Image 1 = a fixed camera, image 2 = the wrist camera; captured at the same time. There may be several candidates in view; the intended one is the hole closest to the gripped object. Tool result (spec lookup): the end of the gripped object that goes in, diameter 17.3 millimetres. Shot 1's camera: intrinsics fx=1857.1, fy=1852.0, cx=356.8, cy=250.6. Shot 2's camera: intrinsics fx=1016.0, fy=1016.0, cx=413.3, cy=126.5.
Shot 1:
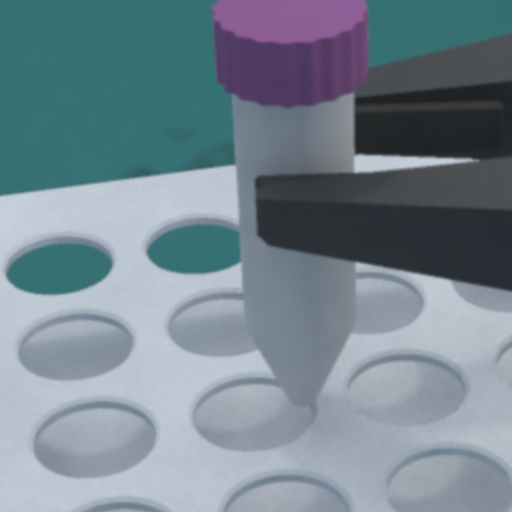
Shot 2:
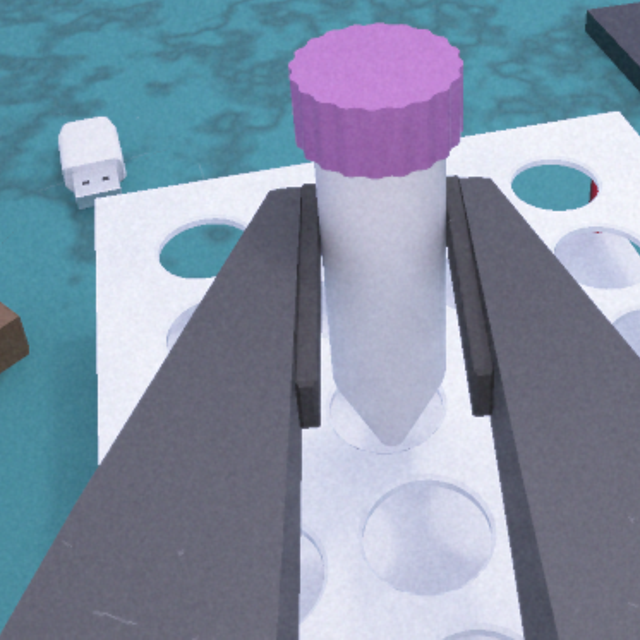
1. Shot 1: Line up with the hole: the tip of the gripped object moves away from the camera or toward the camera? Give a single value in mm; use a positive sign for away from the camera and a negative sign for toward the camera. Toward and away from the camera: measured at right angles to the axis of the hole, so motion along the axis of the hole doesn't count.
0

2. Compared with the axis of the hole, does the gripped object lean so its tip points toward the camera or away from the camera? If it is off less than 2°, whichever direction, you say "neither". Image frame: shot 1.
neither

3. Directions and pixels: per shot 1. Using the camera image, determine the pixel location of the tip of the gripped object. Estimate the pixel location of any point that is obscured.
(302, 398)

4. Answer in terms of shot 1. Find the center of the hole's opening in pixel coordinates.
(252, 410)

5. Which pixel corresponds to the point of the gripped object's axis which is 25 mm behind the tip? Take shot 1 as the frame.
(298, 267)

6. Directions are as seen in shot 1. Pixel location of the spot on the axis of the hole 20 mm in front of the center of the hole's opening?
(247, 307)

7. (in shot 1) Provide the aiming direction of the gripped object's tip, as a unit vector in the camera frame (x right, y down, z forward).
[0.01, 0.83, 0.55]

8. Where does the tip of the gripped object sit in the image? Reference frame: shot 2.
(392, 435)

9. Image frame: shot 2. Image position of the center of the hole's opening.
(386, 404)

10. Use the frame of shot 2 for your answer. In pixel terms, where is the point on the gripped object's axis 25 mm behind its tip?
(387, 321)

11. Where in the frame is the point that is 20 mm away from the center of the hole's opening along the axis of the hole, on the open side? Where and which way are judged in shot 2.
(382, 316)

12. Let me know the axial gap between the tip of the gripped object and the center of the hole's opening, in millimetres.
2

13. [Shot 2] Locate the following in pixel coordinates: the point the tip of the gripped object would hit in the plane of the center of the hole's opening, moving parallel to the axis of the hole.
(392, 442)

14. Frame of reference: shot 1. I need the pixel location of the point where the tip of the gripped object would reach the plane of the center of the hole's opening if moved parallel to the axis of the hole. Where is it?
(303, 406)
